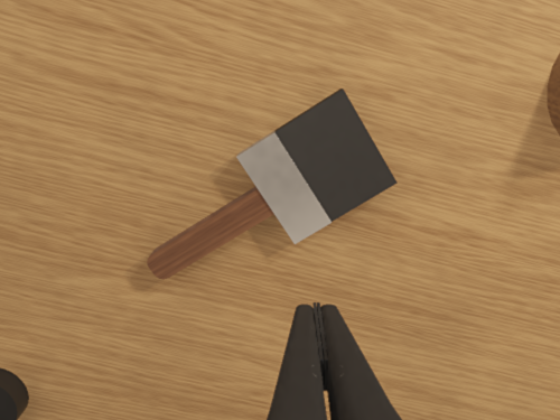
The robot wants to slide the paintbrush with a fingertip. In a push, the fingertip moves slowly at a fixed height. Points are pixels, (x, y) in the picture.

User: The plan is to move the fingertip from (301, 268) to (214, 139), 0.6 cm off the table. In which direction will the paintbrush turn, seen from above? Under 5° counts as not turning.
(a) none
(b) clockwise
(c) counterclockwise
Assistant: b
